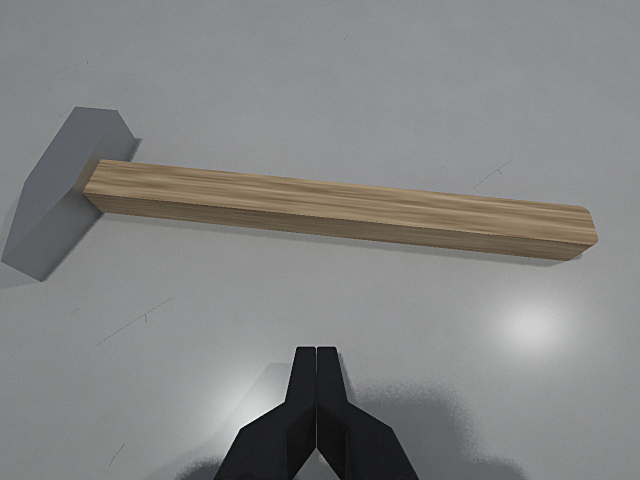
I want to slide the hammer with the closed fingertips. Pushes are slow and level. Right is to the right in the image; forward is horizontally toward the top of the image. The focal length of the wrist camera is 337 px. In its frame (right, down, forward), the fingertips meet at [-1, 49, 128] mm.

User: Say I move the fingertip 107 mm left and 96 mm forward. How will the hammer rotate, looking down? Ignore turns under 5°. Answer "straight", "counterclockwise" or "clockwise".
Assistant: counterclockwise

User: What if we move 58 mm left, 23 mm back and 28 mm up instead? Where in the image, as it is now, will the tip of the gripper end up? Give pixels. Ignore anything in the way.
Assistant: [101, 442]
